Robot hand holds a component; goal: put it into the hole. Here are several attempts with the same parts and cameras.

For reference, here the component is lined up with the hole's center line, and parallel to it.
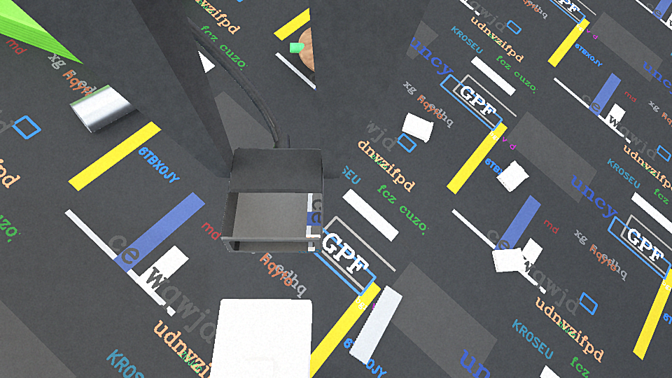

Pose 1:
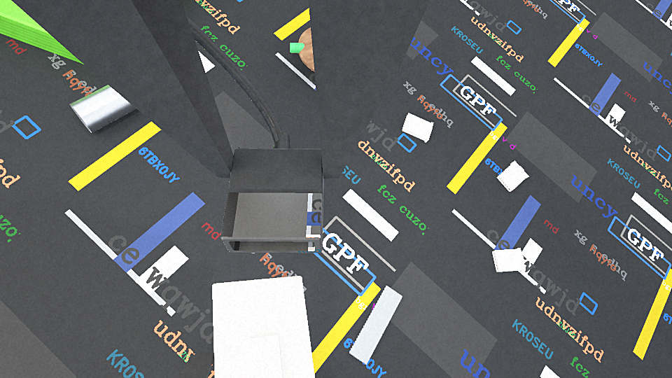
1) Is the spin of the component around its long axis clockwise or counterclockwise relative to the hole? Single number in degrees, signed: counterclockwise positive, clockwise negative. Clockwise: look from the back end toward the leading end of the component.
-13
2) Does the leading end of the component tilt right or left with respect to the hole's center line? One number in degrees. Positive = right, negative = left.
-10
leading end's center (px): [257, 282]
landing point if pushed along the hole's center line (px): [261, 245]
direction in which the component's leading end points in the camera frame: [-0.17, -0.86, 0.48]
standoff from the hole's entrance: 8.3 mm

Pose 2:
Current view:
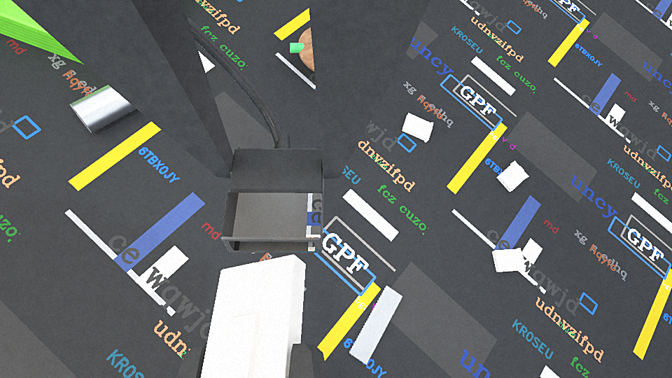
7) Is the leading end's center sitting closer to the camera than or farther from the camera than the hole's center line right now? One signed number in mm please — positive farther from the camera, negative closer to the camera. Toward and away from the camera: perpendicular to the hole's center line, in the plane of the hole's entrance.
-1.7
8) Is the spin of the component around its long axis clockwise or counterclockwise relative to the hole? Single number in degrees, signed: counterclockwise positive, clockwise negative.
25
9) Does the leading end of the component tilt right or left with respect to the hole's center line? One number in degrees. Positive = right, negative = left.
1
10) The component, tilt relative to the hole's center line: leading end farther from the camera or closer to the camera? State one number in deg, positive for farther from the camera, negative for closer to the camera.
6
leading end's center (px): [262, 266]
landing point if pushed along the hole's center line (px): [265, 242]
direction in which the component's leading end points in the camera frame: [0.01, -0.81, 0.59]
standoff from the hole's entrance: 5.3 mm
